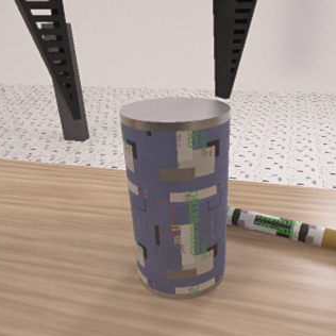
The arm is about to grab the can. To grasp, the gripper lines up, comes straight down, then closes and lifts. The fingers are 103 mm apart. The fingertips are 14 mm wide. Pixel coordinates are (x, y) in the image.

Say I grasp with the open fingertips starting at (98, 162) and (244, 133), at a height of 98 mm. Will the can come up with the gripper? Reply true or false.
true
